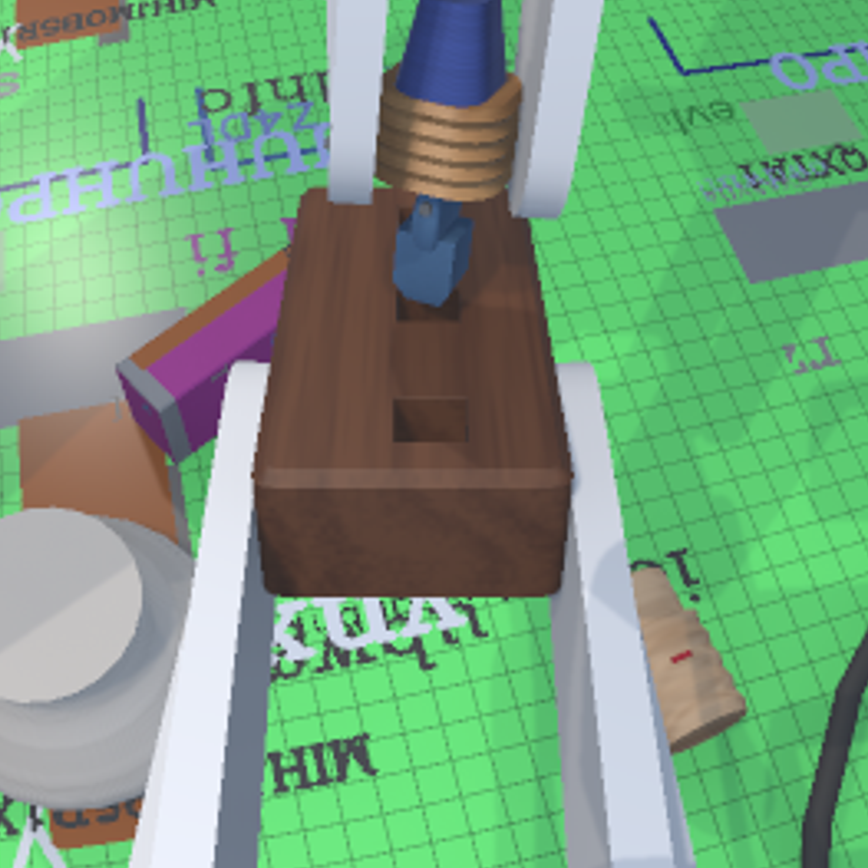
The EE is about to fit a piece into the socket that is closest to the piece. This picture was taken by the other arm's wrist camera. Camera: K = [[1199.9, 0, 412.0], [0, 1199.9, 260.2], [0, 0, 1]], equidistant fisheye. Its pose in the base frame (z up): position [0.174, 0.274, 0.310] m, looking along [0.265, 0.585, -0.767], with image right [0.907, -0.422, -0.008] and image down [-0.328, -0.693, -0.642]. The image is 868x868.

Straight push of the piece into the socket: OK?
Not yet. Swing the piece's tail end 5° left, pivoting on its leading end. Turn it 21° counterclockwise, as seen from its tail end. Then slide it straight in.
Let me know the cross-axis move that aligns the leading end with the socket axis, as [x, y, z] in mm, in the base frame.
[0.0, 0.0, 0.0]
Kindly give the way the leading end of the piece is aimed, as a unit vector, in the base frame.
[-0.23, -0.28, -0.93]
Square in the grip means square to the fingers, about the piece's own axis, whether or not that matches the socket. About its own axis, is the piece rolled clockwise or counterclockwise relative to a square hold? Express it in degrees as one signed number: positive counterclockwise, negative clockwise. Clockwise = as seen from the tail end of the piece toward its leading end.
-21
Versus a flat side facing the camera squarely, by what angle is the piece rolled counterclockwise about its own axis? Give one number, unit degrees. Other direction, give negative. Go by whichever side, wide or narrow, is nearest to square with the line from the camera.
-17
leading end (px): [428, 294]
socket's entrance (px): [428, 304]
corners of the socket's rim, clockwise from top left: [397, 288], [459, 288], [461, 321], [396, 322]
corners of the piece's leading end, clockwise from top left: [418, 281], [451, 290], [439, 306], [405, 297]
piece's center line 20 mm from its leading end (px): [446, 131]
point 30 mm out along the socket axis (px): [430, 53]
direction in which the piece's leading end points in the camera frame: [-0.09, 0.87, 0.49]
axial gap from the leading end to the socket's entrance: 1.4 mm
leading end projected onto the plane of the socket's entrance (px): [428, 304]
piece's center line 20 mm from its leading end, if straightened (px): [429, 130]
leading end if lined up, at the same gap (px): [428, 294]
